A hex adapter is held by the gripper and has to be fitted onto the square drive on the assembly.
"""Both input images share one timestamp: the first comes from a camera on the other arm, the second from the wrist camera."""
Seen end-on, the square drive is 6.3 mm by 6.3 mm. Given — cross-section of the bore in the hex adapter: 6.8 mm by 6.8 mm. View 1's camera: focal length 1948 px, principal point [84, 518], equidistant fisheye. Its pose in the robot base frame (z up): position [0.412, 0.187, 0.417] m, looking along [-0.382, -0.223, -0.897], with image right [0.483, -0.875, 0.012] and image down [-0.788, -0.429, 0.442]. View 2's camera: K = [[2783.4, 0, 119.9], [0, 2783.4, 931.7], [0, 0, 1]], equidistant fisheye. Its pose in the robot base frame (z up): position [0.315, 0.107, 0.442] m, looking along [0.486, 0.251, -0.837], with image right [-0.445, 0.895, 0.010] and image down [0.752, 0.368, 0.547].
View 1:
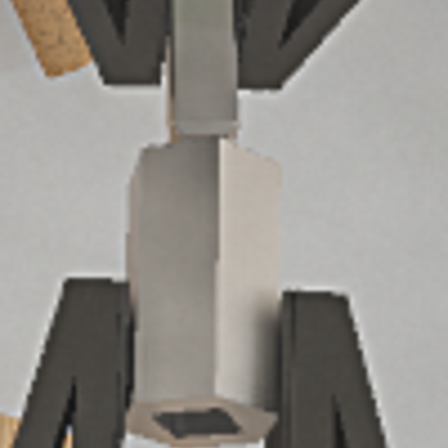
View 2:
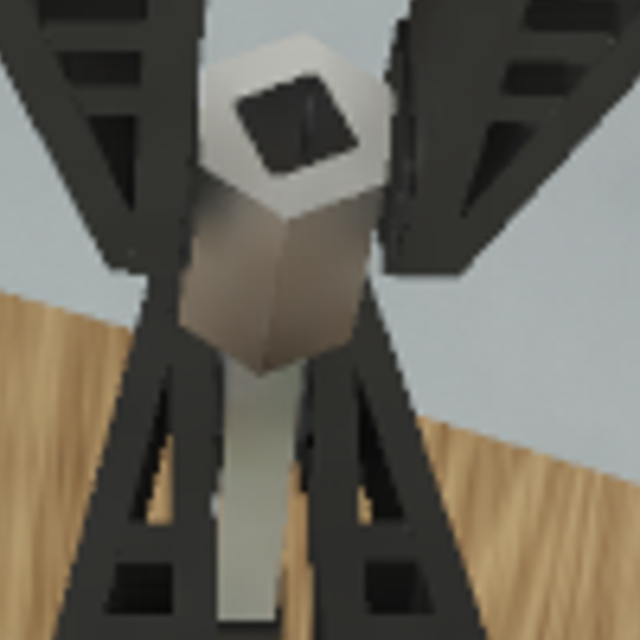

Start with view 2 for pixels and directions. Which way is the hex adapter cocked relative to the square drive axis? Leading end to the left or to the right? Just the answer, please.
Left
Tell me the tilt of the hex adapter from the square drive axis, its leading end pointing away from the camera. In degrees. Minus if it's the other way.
-1.8
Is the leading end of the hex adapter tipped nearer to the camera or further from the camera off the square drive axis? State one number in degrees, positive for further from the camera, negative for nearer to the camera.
-1.8
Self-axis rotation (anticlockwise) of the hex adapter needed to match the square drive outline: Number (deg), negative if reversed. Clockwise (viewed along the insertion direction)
-23.8
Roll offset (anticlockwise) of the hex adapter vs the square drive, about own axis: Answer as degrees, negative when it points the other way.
23.8
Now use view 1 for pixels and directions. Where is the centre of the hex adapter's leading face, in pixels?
[203, 171]
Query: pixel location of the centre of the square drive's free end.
[203, 146]
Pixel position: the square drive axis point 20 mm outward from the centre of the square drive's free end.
[208, 340]
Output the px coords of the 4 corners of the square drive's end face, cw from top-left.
[177, 131], [233, 133], [228, 160], [173, 158]
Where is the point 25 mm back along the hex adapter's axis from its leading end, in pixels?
[198, 422]
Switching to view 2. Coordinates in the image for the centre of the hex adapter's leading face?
[267, 290]
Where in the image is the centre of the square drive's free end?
[266, 305]
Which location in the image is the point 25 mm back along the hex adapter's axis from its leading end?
[295, 124]
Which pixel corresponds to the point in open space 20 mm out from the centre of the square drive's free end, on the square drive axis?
[276, 186]
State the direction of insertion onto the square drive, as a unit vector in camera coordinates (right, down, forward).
[0.01, 0.21, 0.98]
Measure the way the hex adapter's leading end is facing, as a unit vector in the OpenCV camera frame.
[-0.03, 0.24, 0.97]
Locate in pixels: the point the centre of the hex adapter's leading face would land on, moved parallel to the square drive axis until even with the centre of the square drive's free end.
[266, 305]
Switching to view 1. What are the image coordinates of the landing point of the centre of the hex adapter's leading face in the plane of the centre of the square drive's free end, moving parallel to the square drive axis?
[203, 146]
